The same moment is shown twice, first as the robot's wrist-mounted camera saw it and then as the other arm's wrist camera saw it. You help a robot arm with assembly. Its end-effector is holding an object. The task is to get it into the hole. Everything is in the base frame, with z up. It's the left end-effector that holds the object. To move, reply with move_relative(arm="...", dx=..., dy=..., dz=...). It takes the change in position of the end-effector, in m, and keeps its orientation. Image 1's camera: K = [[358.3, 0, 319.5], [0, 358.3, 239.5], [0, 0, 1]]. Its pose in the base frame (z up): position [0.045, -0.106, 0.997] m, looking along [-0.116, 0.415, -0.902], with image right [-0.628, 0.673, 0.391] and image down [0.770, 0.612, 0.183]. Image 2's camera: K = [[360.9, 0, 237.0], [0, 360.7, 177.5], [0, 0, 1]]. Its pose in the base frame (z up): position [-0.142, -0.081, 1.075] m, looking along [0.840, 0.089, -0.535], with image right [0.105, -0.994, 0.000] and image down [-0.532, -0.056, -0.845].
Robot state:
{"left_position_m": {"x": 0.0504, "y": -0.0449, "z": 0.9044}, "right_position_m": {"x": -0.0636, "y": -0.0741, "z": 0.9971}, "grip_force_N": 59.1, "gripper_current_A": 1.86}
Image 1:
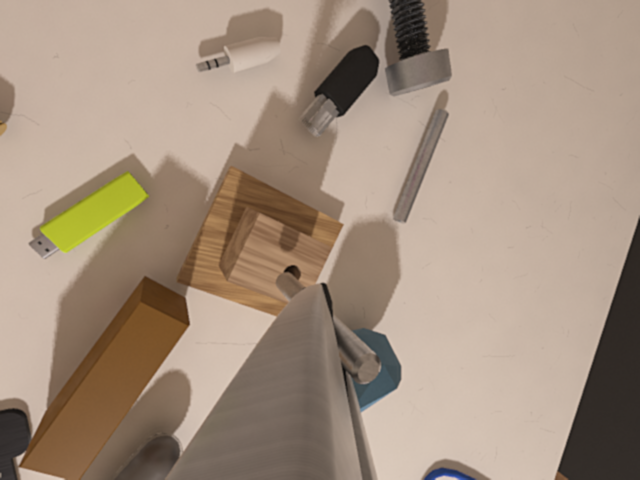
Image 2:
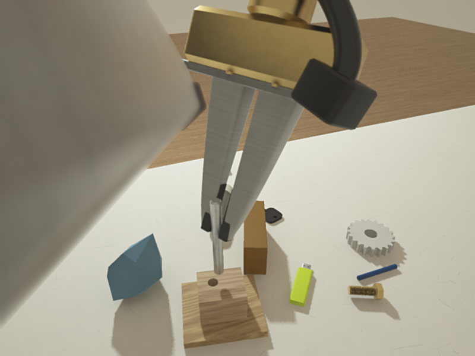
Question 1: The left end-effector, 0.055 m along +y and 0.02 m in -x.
move_relative(arm="left", dx=-0.0200, dy=0.0550, dz=0.0000)

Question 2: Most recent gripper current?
1.86 A

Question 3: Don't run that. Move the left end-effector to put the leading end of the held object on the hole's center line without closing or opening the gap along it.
move_relative(arm="left", dx=-0.0038, dy=0.0043, dz=0.0000)
